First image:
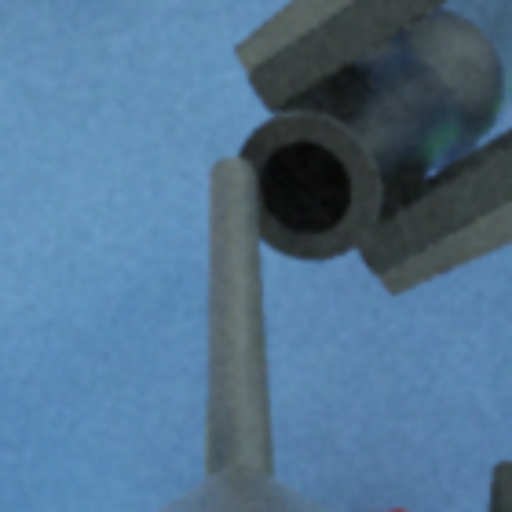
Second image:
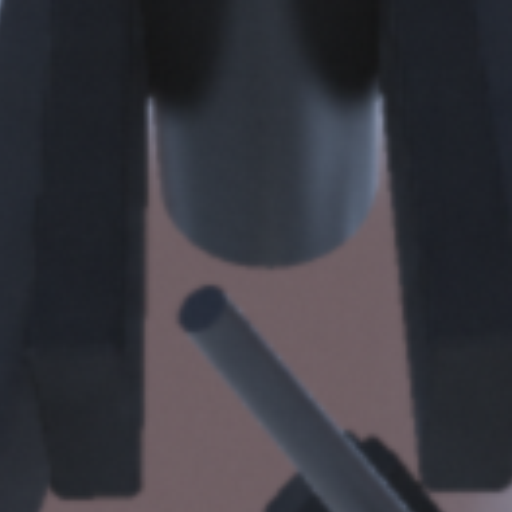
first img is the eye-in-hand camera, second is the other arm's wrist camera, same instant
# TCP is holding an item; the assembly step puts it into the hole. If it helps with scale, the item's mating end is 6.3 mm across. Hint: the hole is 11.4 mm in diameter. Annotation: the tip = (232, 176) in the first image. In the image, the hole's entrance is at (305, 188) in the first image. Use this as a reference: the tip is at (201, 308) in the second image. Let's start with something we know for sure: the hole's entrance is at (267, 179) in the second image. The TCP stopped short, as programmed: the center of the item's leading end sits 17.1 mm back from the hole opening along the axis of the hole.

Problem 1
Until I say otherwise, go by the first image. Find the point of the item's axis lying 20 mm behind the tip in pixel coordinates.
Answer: (235, 288)

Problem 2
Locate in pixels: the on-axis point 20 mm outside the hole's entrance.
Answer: (246, 239)

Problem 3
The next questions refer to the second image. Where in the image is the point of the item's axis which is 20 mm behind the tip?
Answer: (304, 432)

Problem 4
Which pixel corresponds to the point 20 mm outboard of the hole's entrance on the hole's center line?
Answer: (273, 313)

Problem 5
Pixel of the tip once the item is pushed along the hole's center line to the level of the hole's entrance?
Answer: (191, 193)

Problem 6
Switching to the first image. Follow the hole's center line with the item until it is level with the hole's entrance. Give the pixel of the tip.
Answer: (283, 137)

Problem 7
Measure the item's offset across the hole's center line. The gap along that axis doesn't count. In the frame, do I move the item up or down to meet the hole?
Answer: down

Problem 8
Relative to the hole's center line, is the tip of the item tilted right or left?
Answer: Left

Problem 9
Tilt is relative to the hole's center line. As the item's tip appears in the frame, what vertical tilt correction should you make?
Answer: Tip tilted down

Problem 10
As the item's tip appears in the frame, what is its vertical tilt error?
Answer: Tip tilted up

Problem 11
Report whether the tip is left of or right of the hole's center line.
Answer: Left

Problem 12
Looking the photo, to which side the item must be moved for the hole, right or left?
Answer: Right

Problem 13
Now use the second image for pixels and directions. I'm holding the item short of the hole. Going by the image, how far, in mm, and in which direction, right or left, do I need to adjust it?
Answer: 6.4 mm, right

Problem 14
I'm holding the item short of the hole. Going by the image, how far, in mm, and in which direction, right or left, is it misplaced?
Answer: 6.4 mm, left

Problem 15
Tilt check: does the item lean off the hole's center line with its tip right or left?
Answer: Left

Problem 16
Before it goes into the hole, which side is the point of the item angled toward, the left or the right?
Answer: It's angled toward the left.
